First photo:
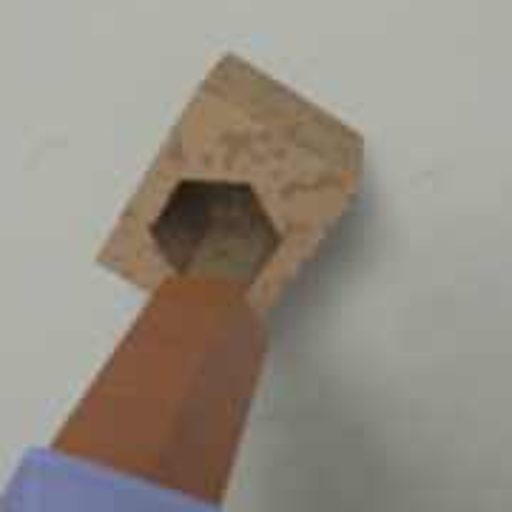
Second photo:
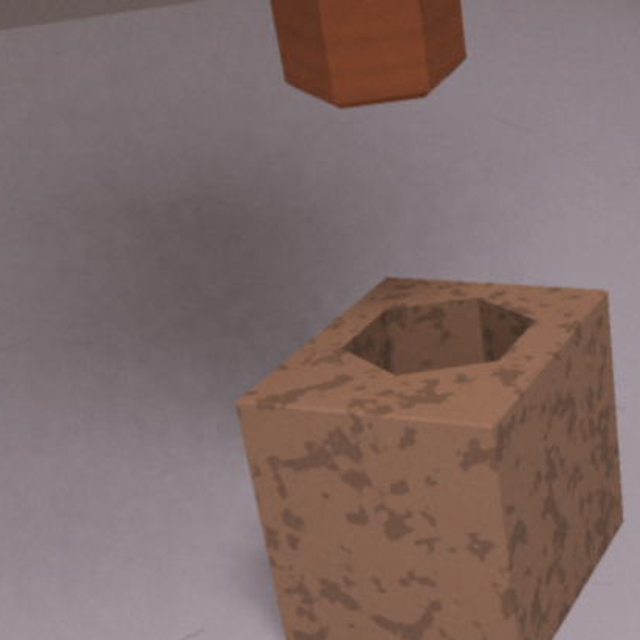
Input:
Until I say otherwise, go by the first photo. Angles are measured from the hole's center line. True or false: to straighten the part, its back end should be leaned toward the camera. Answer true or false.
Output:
false
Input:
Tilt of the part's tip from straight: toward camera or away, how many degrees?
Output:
Away, 7.1°
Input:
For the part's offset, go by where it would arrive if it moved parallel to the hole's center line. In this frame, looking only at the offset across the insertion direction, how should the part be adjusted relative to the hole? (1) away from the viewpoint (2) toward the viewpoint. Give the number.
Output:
2
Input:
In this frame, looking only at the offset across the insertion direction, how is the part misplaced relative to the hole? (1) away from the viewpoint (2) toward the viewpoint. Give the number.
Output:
1
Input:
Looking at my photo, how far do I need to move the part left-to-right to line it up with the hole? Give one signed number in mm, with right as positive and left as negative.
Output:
-4.8 mm
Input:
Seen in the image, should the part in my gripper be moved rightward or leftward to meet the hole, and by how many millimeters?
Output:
Leftward, 4.8 mm
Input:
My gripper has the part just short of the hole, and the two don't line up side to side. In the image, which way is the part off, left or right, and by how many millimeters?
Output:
Right, 4.8 mm
